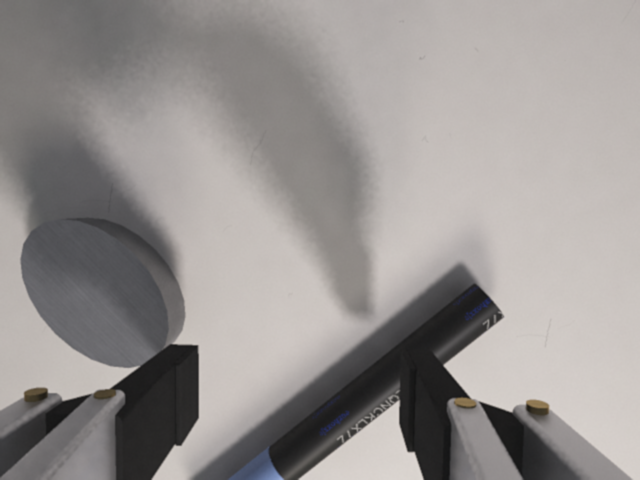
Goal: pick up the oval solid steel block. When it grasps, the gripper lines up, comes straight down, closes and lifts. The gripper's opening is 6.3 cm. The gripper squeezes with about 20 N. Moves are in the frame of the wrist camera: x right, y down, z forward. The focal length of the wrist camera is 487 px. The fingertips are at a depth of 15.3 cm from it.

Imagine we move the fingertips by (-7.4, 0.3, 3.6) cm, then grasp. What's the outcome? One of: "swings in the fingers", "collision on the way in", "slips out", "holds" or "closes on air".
slips out

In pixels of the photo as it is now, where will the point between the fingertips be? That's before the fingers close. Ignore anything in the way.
(113, 363)

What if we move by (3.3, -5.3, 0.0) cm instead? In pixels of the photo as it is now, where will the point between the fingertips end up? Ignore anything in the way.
(403, 215)

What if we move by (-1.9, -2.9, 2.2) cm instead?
(249, 286)

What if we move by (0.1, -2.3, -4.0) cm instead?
(294, 334)

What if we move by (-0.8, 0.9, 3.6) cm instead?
(281, 379)

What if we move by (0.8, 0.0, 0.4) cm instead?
(325, 380)

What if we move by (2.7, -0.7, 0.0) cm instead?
(386, 362)
